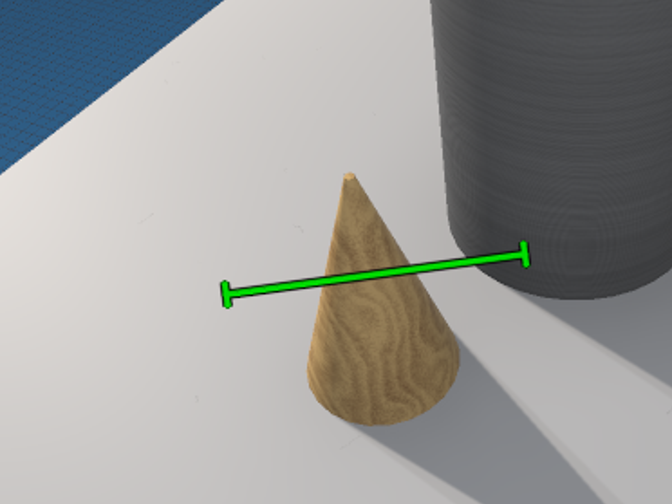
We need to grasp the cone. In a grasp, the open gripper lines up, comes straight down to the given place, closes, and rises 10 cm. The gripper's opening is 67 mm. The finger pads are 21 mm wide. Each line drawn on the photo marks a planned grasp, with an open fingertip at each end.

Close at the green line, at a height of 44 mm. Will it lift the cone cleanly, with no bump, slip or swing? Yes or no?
Yes
